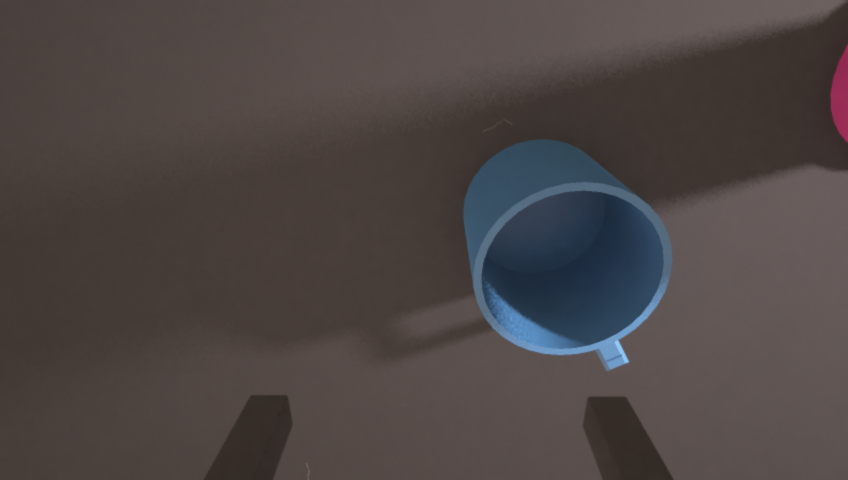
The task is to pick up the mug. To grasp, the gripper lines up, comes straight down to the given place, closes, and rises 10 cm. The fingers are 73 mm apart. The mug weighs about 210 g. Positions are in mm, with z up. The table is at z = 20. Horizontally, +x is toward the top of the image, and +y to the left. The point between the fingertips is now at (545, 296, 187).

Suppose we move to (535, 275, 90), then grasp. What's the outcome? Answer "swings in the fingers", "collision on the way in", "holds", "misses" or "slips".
holds

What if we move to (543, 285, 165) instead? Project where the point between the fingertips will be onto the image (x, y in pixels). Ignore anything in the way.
(475, 363)

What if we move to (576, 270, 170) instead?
(540, 272)

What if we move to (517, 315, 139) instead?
(382, 371)
